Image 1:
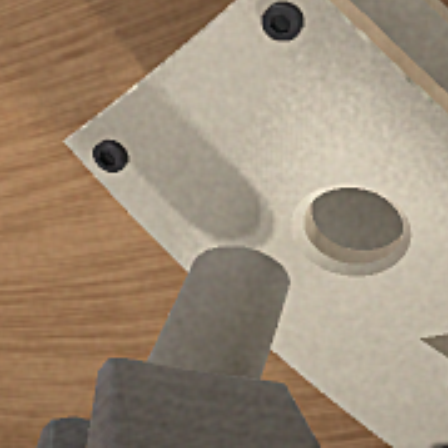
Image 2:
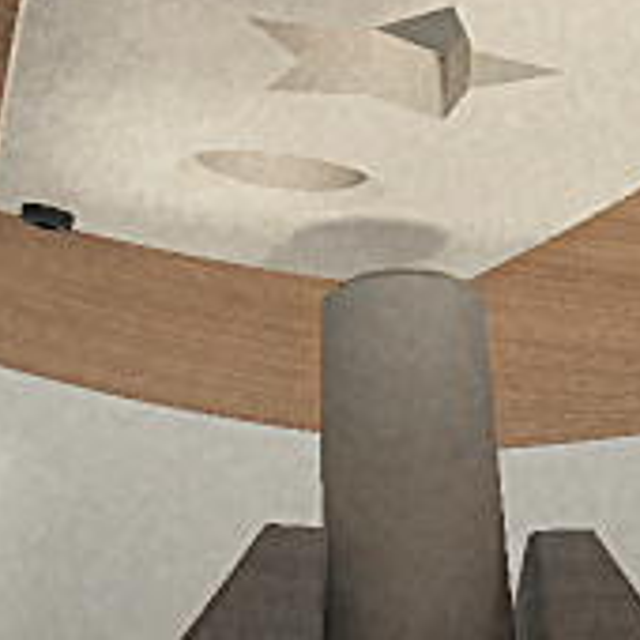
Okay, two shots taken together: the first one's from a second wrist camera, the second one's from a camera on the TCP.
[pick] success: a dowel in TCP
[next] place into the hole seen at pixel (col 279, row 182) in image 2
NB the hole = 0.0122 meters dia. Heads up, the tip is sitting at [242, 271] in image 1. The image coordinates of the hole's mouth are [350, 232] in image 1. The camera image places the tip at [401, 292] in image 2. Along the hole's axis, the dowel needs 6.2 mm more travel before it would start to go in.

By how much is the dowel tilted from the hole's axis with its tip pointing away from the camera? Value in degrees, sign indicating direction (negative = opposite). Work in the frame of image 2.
11.8

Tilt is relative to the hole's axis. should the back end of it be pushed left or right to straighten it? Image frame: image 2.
left

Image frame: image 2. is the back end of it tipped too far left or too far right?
right

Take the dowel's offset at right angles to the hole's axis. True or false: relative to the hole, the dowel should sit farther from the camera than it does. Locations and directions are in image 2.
False

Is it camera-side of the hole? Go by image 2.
No.

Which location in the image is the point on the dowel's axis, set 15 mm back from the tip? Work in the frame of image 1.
[207, 362]

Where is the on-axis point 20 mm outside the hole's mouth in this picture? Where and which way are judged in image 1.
[296, 332]

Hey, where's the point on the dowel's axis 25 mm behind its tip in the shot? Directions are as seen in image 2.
[417, 602]

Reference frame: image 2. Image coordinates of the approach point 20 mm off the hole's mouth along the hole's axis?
[247, 445]

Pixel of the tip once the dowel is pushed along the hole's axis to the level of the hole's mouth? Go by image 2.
[406, 219]

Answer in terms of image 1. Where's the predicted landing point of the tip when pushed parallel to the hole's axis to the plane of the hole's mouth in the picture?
[260, 245]

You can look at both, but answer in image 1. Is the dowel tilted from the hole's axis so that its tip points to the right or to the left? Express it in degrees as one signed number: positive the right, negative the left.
-10.9

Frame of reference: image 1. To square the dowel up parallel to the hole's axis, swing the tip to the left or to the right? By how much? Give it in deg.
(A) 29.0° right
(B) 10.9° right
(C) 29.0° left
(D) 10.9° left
B
